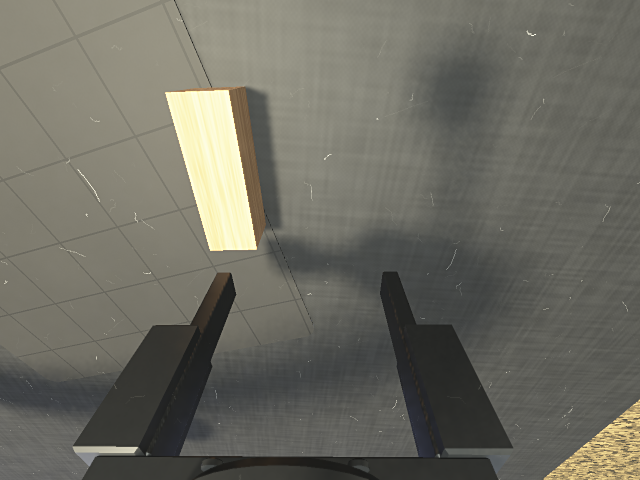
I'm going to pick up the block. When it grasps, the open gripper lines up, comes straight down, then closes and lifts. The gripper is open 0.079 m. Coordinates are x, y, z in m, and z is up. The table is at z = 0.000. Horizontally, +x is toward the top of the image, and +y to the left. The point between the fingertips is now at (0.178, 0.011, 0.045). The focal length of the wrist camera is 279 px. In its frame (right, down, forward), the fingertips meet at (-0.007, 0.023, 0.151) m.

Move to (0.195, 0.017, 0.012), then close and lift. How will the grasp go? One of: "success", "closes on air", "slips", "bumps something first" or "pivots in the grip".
bumps something first
